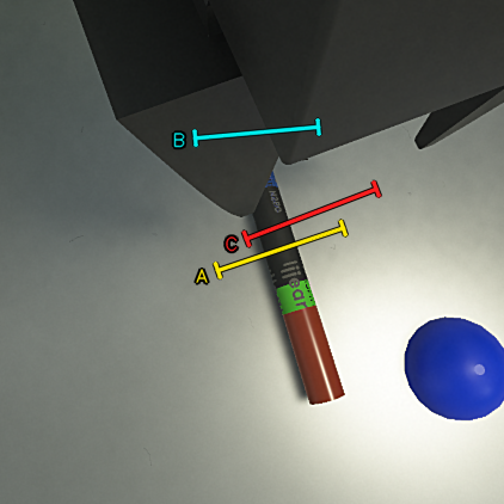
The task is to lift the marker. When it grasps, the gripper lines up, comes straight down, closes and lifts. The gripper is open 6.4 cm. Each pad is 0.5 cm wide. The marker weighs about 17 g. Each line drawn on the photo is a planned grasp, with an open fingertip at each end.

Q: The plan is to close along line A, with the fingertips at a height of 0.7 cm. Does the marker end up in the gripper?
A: Yes
